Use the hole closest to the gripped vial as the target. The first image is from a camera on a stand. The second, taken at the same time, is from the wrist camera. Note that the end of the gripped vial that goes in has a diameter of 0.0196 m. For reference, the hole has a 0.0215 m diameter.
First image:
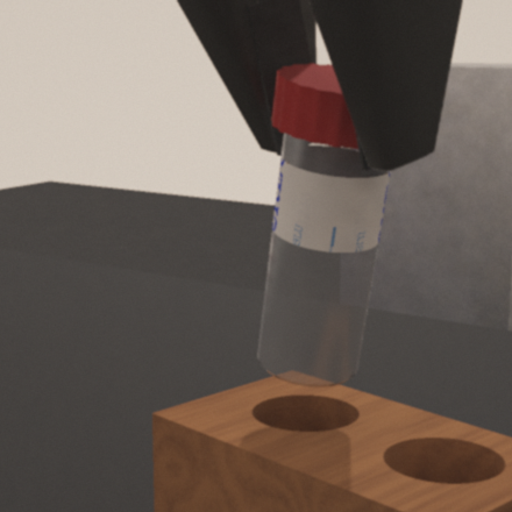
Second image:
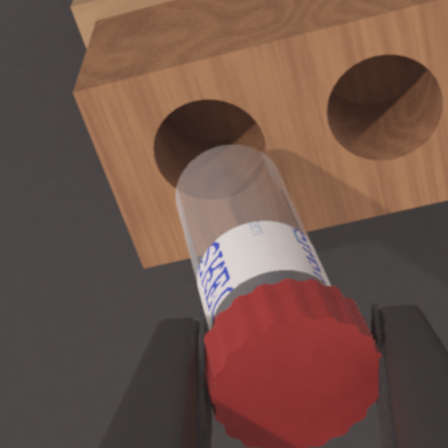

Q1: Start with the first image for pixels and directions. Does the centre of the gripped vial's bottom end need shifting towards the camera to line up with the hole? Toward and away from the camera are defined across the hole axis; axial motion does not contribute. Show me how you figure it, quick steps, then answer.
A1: The first image: tip at (306, 365), hole at (305, 412)
The second image: tip at (228, 190), hole at (209, 151)
Let g be the gap along the axis, d the offset away from the first image's camera, and s the offset to the right in the first image
s ≈ 0.1 mm
In the first image it looks 9.1 mm out along the axis: 0.94 g + 0.34 d = 9.1
In the second image it looks 3.7 mm across the axis (right is positive): -0.88 d + 0.47 s = 3.7
Solving: g = 11.2 mm, d = -4.2 mm
So: no
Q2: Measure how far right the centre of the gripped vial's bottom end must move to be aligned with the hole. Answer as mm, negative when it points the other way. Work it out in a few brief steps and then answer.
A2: Tip at (306, 365), hole at (305, 412)
Gap along the axis ≈ 11.2 mm
Pushed straight in, it lands at (306, 419)
Its miss has a component of 0.7 px right
Scale that way ≈ 5.06 px/mm
Offset = 0.7 / 5.06 = 0.1 mm
So: -0.1
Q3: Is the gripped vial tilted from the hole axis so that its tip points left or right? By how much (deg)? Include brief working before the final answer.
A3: Tip at (306, 365)
50 mm back along its center line: (342, 111)
If it were straight, that would be at (311, 103)
The difference has a component of 31.4 px right
At about 5.61 px/mm, that's 31.4 / 5.61 = 5.6 mm
Its rear end leans asin(5.6 / 50) = 6° that way, so its tip points left
So: left, 6°
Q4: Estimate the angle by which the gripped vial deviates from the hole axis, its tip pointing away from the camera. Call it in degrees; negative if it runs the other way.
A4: 9
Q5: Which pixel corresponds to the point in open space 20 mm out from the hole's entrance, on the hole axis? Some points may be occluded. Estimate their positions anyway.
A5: (306, 315)
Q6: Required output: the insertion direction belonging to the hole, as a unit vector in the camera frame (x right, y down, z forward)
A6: [0.00, 0.97, 0.25]
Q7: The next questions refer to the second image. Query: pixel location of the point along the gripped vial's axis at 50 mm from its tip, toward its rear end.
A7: (289, 362)
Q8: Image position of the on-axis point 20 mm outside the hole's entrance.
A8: (206, 206)
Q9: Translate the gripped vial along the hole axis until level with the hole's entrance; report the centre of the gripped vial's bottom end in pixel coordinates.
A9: (228, 161)
